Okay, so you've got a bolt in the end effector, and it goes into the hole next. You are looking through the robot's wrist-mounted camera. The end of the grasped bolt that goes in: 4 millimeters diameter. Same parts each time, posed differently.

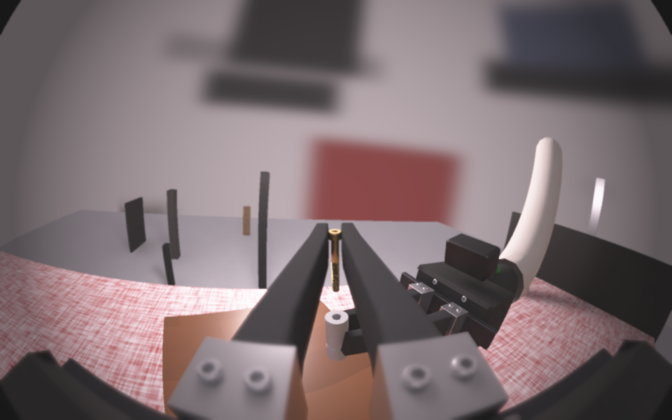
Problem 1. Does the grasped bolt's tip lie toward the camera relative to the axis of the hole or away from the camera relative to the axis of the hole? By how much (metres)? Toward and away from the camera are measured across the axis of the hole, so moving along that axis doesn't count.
0.0046 m toward

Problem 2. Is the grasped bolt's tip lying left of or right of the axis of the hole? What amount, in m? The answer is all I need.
0.0002 m left

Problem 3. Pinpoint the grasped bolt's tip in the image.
x=335, y=290

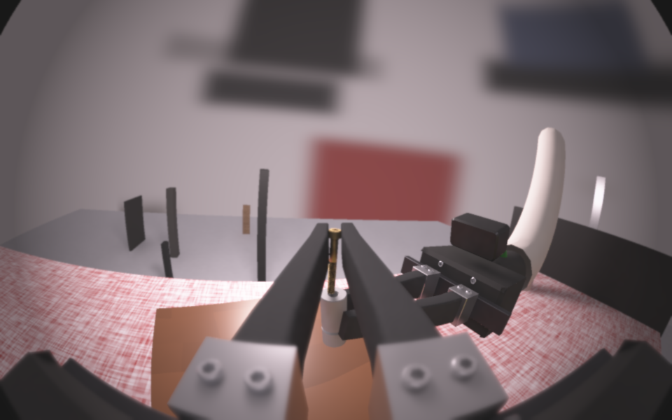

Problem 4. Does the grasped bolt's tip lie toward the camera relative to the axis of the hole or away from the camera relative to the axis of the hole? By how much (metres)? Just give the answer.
0.0003 m away

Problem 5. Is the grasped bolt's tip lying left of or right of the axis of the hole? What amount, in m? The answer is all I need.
0.0012 m left

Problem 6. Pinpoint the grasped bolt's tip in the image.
x=330, y=292

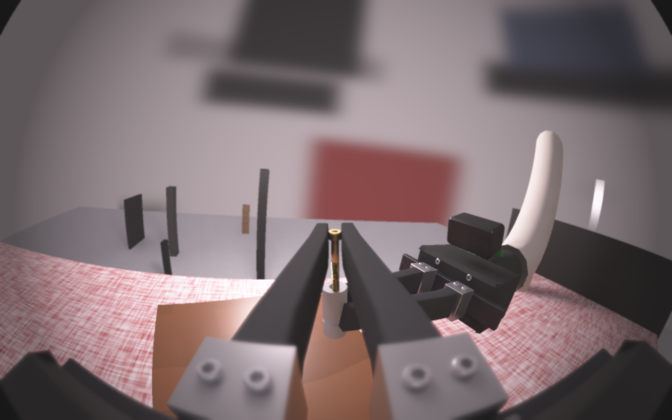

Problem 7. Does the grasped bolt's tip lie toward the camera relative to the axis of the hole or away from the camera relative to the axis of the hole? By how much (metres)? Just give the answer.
0.0041 m toward

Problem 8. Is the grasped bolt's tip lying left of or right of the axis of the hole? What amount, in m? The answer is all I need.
0.0007 m right

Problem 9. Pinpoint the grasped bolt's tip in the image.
x=335, y=290

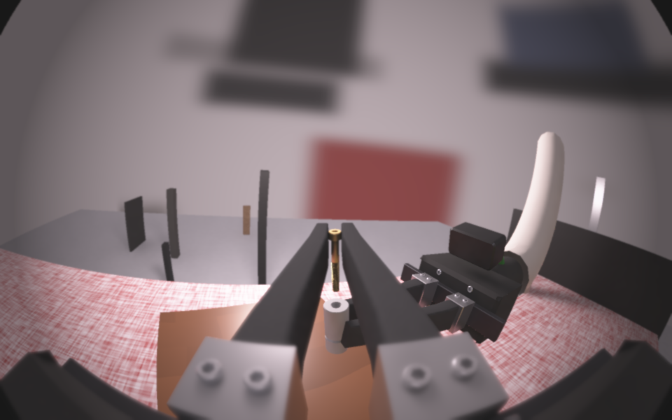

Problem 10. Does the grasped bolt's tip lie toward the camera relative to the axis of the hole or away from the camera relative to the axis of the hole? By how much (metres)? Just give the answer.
0.0000 m

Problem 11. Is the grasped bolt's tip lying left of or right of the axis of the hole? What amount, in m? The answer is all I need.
0.0000 m

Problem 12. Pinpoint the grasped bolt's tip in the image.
x=335, y=290
